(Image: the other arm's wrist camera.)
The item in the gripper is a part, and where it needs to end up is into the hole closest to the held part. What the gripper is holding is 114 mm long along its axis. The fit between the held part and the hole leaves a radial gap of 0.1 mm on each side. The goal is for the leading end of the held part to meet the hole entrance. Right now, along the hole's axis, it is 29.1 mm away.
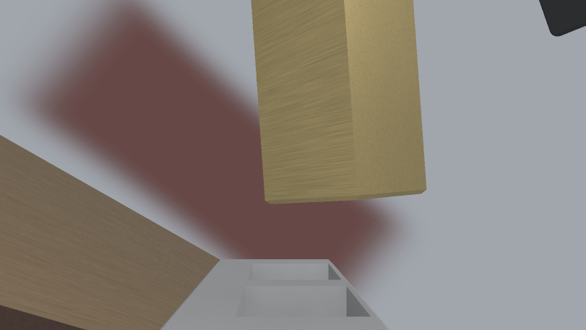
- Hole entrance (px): (298, 299)
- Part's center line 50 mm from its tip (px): (333, 29)
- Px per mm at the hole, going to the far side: 0.9
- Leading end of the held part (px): (345, 199)
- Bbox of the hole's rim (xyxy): [235, 286, 370, 316]
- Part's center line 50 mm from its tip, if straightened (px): (345, 29)

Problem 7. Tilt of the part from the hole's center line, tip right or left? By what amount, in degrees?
Right, 4°

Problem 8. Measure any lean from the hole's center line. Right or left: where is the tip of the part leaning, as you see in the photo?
right
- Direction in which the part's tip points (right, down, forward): [0.07, 1.00, 0.00]
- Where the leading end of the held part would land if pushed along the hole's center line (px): (345, 298)

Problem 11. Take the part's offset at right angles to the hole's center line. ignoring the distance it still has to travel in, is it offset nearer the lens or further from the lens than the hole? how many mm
further from the lens, 3 mm

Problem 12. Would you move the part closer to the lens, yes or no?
Yes
